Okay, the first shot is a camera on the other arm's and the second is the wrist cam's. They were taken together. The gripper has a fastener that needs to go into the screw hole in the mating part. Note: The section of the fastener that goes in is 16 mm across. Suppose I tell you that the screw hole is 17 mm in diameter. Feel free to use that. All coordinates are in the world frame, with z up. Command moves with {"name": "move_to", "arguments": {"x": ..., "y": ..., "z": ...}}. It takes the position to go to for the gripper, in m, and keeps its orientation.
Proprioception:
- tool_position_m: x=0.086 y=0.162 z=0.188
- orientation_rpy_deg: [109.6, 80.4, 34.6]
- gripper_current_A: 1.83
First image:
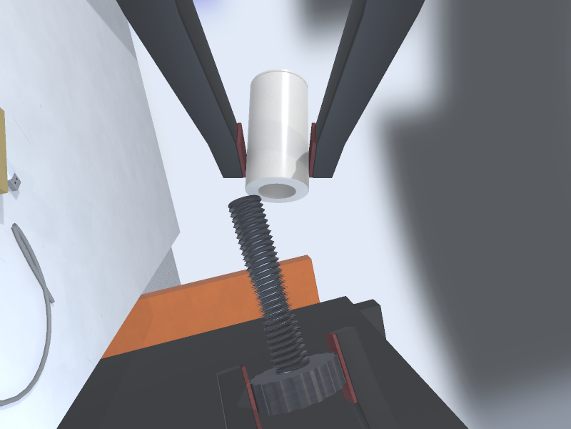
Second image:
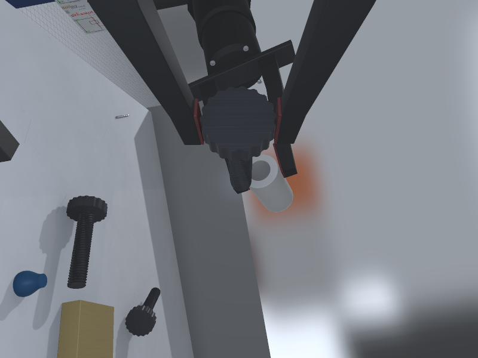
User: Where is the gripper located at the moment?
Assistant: x=0.086 y=0.162 z=0.188
